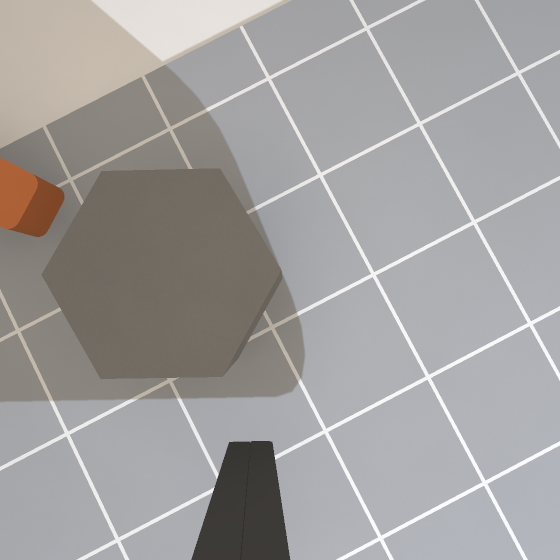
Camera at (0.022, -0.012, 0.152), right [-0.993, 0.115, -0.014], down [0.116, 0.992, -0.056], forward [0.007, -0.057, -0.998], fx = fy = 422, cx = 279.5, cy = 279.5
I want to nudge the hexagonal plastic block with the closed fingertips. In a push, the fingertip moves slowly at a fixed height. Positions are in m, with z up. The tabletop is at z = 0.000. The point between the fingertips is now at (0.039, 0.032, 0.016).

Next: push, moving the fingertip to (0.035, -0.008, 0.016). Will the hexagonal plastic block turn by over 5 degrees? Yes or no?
Yes
